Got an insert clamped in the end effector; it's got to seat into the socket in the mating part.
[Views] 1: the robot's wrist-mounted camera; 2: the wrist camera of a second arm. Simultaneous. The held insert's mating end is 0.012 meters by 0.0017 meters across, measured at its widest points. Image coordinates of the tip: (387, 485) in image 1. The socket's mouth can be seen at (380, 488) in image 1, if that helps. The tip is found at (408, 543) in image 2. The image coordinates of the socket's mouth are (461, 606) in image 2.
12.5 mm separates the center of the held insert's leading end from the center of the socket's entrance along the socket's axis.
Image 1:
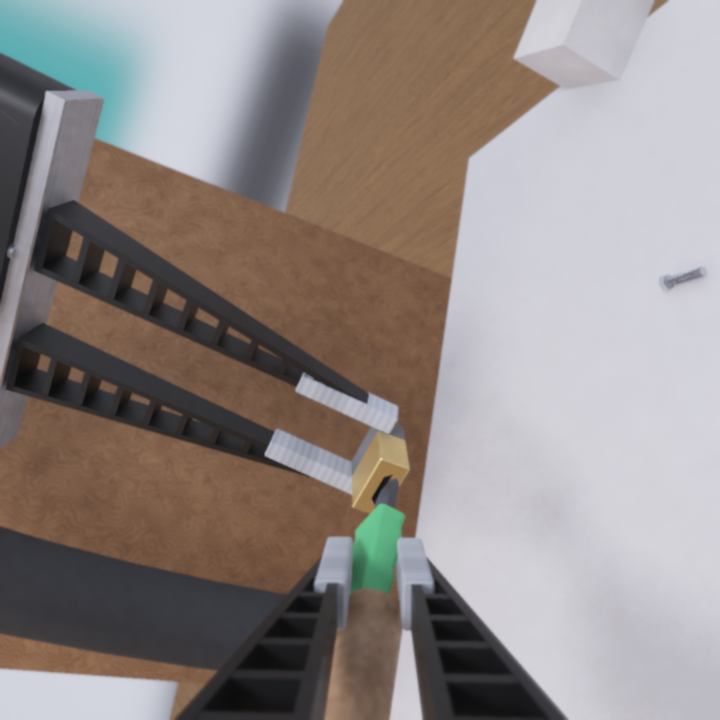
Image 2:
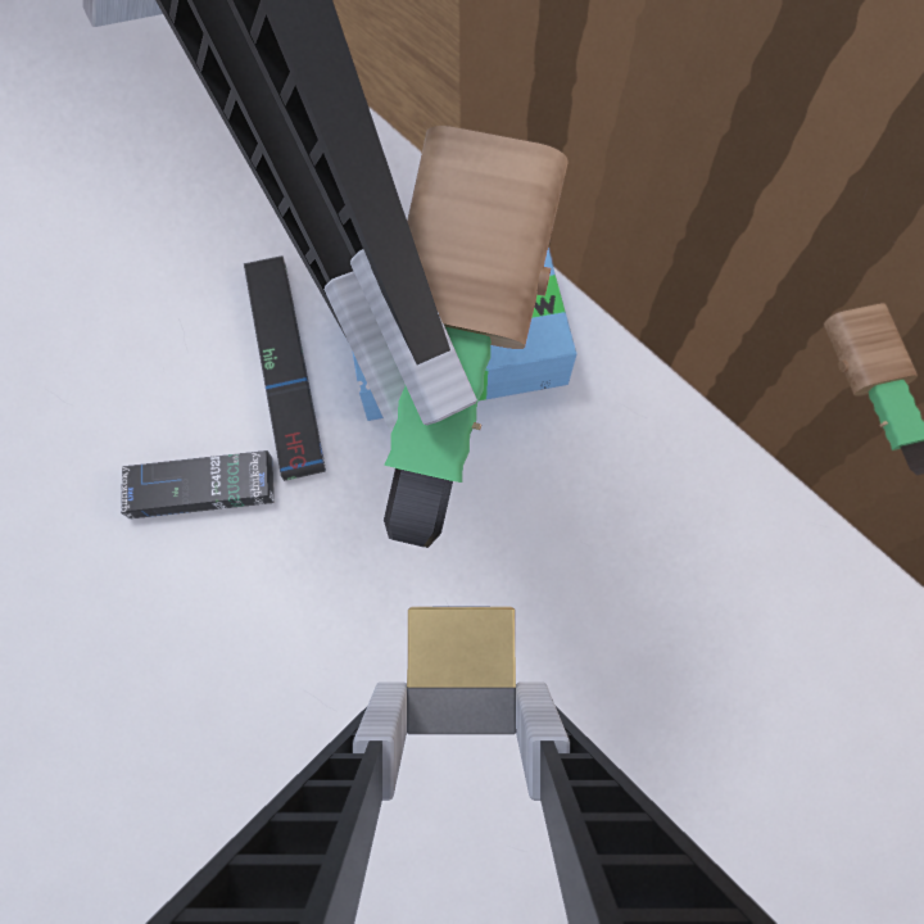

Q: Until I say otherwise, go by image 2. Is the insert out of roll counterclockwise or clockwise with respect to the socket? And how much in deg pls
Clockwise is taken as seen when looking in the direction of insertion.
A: clockwise, 4 degrees
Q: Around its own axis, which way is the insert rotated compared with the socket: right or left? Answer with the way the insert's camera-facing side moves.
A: left
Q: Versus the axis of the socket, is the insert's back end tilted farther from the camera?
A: no
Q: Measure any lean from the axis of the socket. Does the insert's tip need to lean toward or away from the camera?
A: It needs to lean toward the camera.
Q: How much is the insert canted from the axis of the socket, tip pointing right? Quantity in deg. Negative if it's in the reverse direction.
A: -12
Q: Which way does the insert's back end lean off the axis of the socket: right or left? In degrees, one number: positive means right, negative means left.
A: 12
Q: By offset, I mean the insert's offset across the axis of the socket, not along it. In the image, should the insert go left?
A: No
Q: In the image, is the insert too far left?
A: Yes
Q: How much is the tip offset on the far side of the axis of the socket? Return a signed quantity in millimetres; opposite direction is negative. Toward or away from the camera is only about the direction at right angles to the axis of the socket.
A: -3.2
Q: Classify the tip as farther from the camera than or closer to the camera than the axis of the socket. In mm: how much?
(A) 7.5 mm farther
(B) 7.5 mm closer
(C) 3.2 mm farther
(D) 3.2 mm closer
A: D
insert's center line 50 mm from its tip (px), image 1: (352, 650)
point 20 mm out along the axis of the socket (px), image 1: (384, 534)
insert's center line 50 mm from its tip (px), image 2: (463, 297)
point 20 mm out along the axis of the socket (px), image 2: (461, 507)
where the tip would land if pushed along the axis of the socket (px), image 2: (407, 607)
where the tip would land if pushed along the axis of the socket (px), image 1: (385, 459)
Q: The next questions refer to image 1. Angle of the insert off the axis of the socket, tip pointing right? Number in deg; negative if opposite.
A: 13
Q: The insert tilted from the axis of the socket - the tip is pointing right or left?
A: right
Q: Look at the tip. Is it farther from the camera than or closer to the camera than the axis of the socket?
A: closer
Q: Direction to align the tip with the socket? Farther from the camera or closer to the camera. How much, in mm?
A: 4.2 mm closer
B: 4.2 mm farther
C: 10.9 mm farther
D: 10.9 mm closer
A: C
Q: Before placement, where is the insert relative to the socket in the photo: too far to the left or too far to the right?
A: It's too far to the right.
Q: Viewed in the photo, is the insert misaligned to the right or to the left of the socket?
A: Right
